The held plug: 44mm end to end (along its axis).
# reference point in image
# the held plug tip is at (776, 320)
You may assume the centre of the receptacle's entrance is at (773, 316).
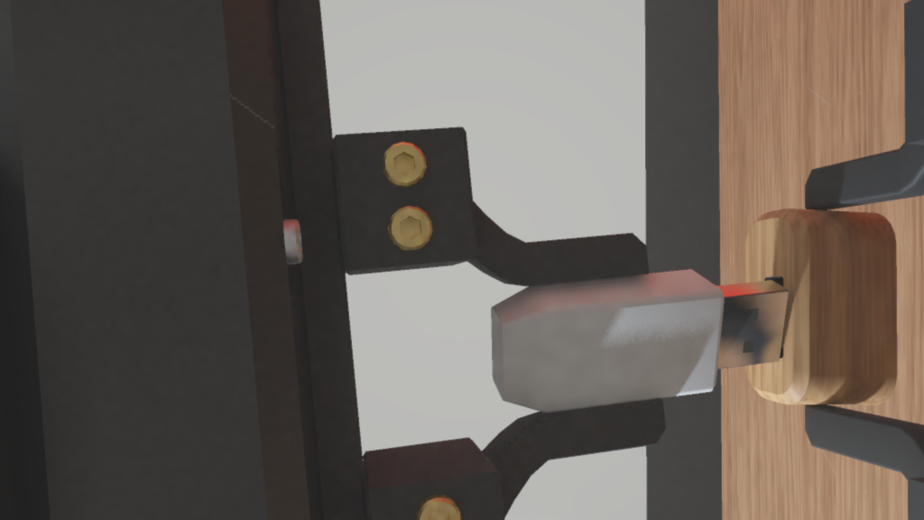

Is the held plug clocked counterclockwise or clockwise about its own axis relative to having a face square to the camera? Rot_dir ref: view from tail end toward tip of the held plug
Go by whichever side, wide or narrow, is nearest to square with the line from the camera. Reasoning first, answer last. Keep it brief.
Across its tip, its midline runs from (771, 355) to (780, 284)
Square to the camera, that would run from (783, 359) to (769, 282)
So it's rolled about 28° clockwise
Answer: Clockwise
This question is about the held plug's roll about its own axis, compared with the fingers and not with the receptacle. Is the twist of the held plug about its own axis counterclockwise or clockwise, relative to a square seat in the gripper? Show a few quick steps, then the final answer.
Across its tip, its midline runs from (771, 355) to (780, 284)
Square in the fingers, that would run from (780, 359) to (771, 281)
So it's rolled about 22° clockwise
Answer: Clockwise
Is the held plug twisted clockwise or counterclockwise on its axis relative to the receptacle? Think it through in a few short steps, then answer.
Across its tip, its midline runs from (771, 355) to (780, 284)
Matched to the receptacle, that would run from (780, 359) to (771, 281)
So it's rolled about 22° clockwise
Answer: Clockwise
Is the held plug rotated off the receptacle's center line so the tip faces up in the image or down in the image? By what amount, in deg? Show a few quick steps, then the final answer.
Tip at (776, 320)
30 mm back along its center line: (590, 342)
If it were straight, that would be at (588, 316)
The difference has a component of 26.0 px down in the image
At about 6.83 px/mm, that's 26.0 / 6.83 = 3.8 mm
Its tail end leans asin(3.8 / 30) = 7° that way, so its tip points up in the image
Answer: 7 degrees up
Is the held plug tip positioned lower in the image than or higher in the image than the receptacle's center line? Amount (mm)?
0.6 mm lower
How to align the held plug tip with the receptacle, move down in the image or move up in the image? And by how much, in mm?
0.6 mm up
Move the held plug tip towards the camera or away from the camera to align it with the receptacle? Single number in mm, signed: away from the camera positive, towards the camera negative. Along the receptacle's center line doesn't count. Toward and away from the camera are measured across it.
2.0
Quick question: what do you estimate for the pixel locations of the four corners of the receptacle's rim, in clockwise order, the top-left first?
(764, 277), (783, 276), (783, 358), (764, 355)
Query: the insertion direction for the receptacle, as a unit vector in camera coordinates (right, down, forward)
[0.99, 0.03, 0.15]
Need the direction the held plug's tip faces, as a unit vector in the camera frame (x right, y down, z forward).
[0.98, -0.09, 0.16]
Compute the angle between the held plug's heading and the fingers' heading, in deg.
0
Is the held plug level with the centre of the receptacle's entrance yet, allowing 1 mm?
Yes
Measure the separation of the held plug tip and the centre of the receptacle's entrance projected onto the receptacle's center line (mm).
0.9
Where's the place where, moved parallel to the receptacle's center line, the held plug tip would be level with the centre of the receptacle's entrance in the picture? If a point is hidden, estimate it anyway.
(781, 320)
